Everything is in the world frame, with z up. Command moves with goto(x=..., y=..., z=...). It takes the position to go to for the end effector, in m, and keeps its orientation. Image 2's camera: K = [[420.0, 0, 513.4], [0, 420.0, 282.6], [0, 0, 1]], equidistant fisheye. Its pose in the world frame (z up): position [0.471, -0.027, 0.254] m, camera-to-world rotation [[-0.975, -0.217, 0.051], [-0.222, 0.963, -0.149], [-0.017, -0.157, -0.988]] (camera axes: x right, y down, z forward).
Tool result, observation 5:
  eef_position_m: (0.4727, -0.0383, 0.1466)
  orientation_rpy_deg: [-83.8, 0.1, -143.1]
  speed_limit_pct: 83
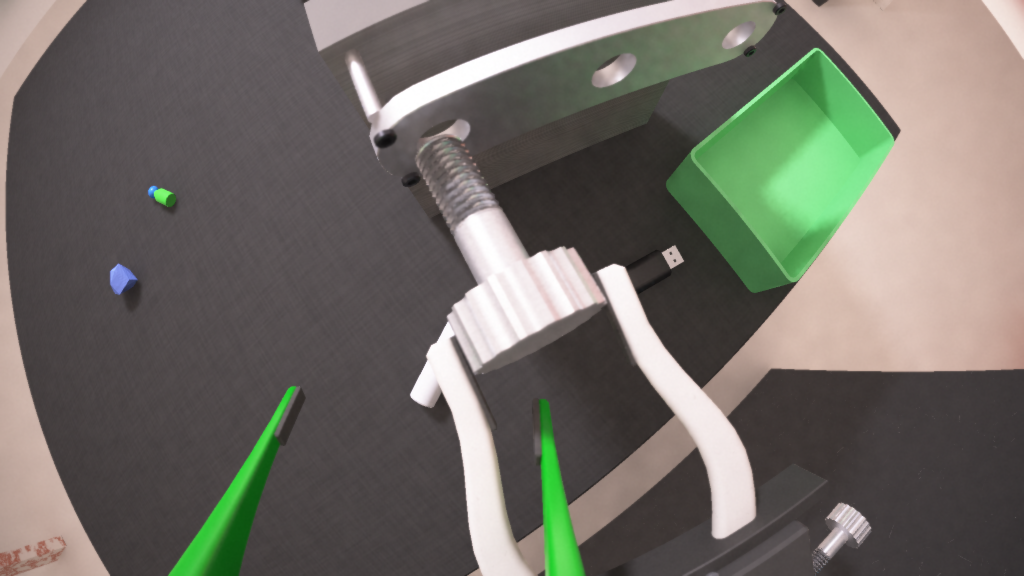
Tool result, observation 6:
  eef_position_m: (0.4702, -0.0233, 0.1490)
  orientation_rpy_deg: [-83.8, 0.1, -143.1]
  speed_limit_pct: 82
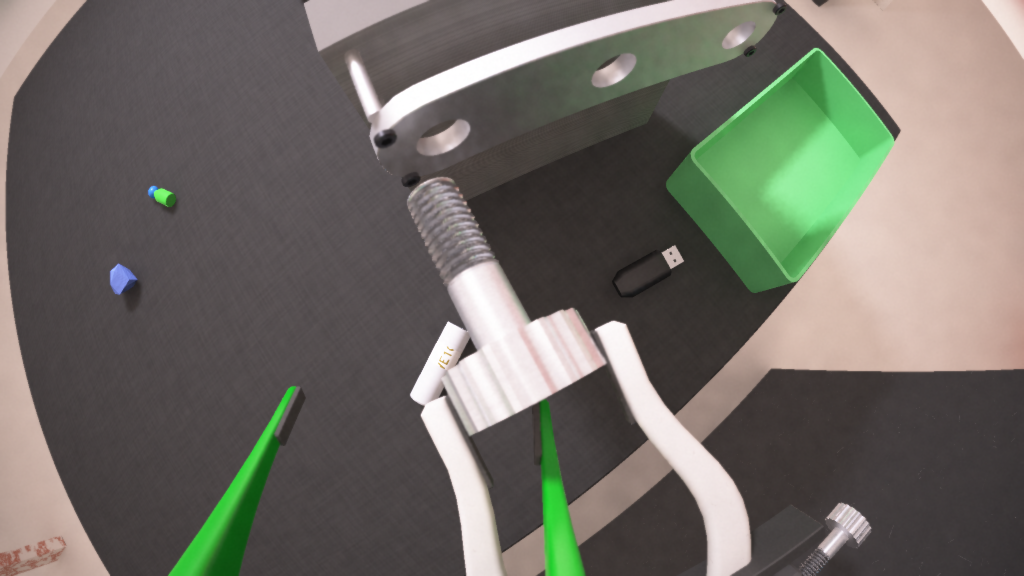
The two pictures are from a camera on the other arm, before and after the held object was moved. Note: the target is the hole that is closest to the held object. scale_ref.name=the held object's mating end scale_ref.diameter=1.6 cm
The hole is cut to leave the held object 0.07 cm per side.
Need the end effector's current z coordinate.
0.1490 m
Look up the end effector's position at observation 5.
(0.4727, -0.0383, 0.1466)
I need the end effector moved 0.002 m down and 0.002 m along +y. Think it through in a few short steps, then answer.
Now at (0.4702, -0.0233, 0.1490)
Move by (0.0000, 0.0020, -0.0020)
x: 0.4702 + 0.0000 = 0.4702
y: -0.0233 + 0.0020 = -0.0213
z: 0.1490 - 0.0020 = 0.1470
Answer: goto(x=0.4702, y=-0.0213, z=0.1470)
